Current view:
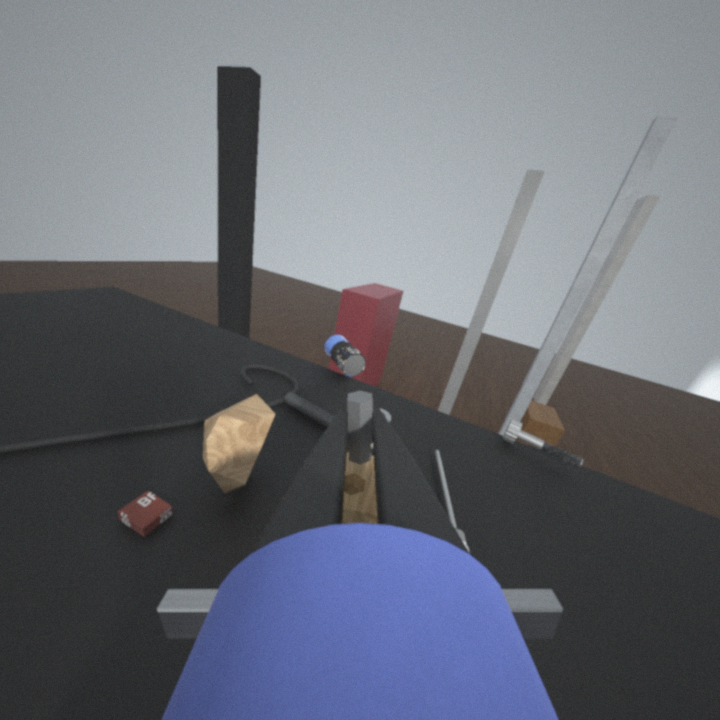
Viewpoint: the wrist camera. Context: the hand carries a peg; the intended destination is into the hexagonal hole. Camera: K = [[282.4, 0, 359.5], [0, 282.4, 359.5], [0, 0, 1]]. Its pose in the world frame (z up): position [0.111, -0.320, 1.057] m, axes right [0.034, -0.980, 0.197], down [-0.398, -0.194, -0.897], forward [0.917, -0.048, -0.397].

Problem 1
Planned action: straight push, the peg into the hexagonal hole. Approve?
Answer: No. Tilt the peg's back end 3° right and 4° to the near side, pivoting on its leading end. Turn it 8° clockwise, as seen from its back end. Move the peg 4 mm left and 16 mm to the near side. Then push it straight in.

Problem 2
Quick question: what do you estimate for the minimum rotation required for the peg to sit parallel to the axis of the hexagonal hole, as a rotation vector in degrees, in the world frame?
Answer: [3, -4, 0]

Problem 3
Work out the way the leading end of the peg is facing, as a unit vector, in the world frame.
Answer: [-0.08, -0.20, -0.98]

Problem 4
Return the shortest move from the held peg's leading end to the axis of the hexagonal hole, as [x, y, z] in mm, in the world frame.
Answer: [-15.5, 3.9, -0.3]

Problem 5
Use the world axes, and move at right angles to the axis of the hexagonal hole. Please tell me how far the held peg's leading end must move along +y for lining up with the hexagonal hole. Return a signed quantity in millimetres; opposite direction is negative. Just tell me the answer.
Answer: 4

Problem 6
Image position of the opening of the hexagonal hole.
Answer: (352,483)

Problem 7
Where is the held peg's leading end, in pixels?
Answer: (360,456)

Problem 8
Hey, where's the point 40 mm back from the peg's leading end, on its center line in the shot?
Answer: (360,403)

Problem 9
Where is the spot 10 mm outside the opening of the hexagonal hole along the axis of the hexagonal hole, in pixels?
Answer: (353,471)

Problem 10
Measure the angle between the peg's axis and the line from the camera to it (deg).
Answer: 52°

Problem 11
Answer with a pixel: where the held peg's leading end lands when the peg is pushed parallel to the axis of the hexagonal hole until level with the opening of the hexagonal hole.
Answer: (359,466)

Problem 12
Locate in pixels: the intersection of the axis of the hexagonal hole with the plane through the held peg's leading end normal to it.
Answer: (353,472)
